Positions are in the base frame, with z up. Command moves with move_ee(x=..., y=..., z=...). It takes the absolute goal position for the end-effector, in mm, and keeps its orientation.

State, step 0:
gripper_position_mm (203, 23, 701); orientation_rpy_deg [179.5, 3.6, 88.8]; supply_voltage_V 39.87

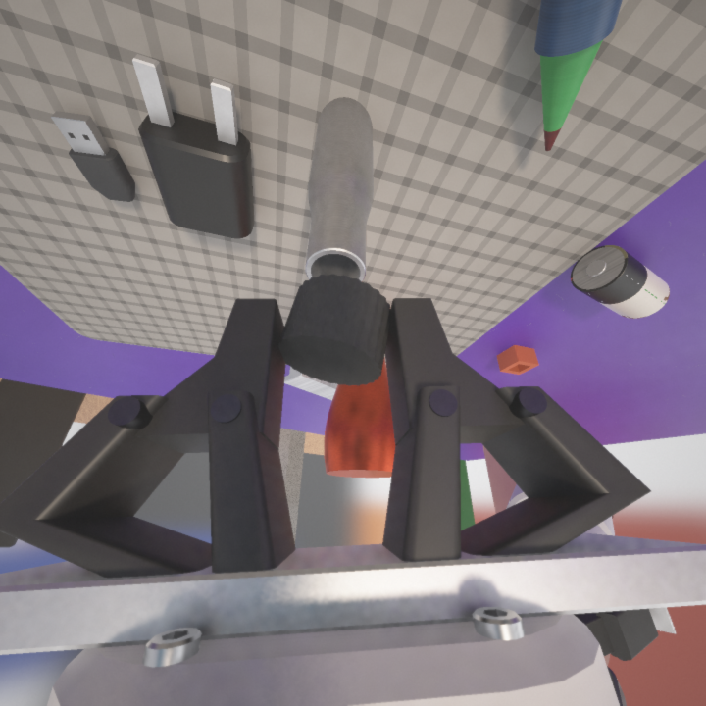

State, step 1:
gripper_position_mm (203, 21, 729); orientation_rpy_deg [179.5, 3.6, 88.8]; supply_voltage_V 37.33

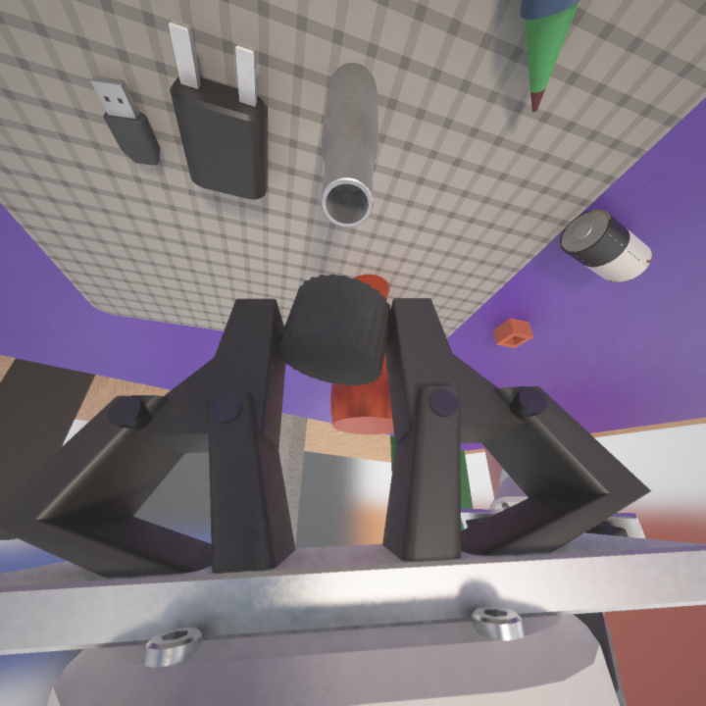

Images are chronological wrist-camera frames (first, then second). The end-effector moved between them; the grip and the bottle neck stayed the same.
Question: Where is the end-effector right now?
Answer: (203, 21, 729)
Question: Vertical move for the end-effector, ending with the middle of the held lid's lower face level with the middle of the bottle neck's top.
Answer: move_ee(x=203, y=21, z=686)
